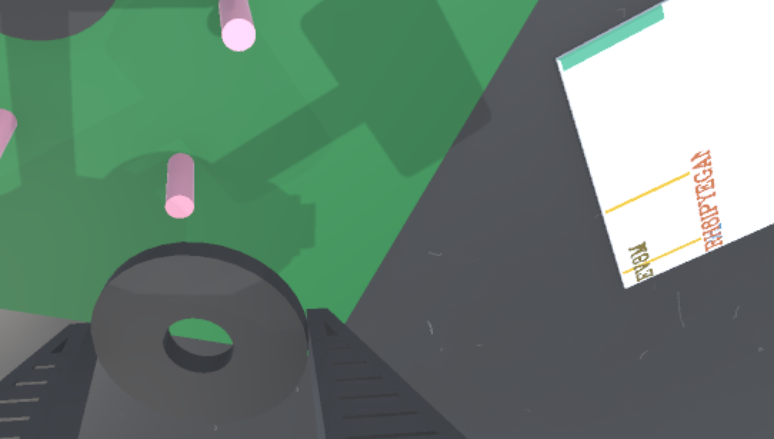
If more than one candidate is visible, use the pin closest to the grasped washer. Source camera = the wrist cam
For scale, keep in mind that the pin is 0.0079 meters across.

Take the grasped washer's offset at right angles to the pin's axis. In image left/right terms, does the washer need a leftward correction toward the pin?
Yes
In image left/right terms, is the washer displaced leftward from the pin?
No
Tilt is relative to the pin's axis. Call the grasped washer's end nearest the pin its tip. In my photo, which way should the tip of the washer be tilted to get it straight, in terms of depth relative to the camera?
Toward the camera
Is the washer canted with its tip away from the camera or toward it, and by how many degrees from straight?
Tip away from the camera, 6°
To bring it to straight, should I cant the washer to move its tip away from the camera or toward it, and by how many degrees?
Tip toward the camera, 6°
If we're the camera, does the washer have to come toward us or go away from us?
toward us
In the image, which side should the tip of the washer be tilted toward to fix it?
Left
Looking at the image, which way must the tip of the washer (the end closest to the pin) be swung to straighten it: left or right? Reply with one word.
left
